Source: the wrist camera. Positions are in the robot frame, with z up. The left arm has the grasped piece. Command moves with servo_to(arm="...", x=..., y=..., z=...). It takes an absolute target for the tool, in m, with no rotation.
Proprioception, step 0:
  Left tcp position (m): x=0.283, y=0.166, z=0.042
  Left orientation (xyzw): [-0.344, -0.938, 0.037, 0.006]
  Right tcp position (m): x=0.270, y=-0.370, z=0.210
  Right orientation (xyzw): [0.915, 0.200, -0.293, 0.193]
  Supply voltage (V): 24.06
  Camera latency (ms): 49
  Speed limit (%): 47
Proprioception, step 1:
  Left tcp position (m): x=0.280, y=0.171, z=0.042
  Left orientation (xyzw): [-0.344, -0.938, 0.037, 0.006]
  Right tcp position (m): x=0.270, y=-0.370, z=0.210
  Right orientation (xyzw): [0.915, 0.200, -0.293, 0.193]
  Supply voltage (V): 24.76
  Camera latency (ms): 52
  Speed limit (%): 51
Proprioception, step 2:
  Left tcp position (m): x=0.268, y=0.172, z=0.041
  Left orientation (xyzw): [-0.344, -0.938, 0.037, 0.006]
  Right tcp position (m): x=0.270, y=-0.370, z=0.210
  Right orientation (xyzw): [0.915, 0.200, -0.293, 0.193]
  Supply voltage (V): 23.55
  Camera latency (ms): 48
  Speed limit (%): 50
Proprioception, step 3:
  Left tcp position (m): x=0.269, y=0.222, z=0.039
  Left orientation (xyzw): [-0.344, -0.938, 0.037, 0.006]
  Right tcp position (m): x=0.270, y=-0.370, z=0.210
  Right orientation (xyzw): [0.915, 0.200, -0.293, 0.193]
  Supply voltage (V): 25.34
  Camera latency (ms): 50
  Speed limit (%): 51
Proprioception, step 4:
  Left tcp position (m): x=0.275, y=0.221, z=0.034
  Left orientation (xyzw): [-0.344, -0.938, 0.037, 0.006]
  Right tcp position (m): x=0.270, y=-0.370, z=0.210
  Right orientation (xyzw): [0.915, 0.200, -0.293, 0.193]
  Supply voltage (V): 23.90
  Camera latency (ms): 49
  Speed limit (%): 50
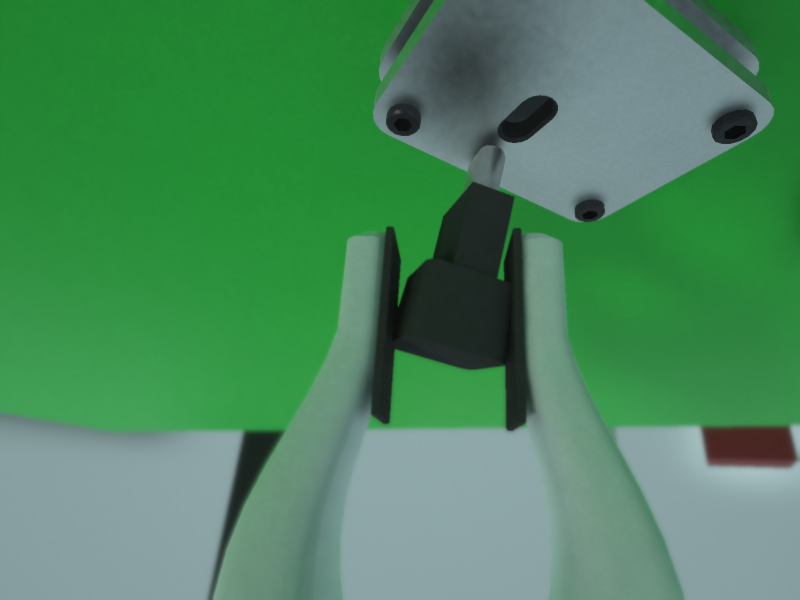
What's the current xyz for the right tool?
x=0.270, y=-0.370, z=0.210

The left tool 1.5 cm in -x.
servo_to(arm="left", x=0.260, y=0.221, z=0.034)

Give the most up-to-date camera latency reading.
49 ms
